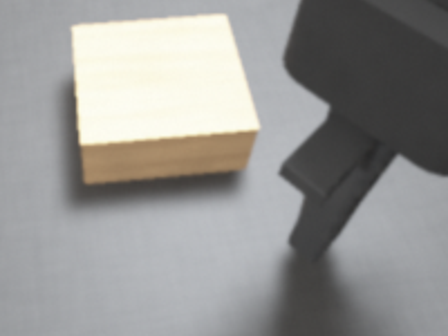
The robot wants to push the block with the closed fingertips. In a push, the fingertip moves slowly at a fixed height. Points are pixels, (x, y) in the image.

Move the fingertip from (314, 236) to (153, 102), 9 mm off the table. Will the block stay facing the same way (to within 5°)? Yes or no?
No
